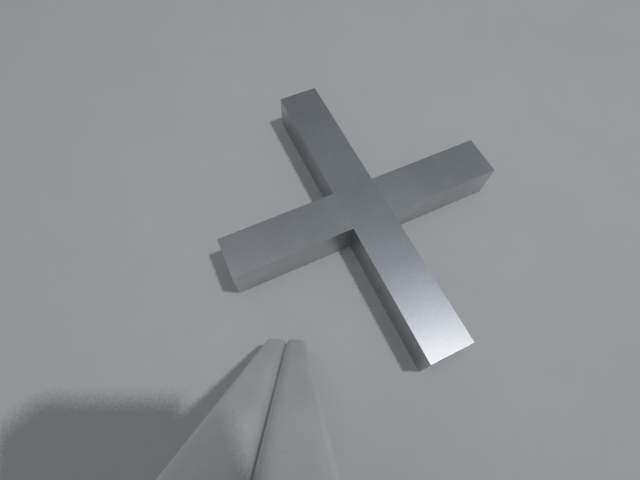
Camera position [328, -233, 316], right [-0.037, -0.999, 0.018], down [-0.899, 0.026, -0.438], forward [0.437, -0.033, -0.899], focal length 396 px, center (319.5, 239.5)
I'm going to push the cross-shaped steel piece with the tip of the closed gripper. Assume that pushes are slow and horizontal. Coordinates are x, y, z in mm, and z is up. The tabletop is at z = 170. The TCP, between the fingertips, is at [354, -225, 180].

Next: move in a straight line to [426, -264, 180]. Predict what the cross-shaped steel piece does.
It slides along with almost no turn.

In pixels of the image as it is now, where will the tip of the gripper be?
[379, 170]

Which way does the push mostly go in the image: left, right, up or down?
up

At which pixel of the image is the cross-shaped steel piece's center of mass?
[360, 213]
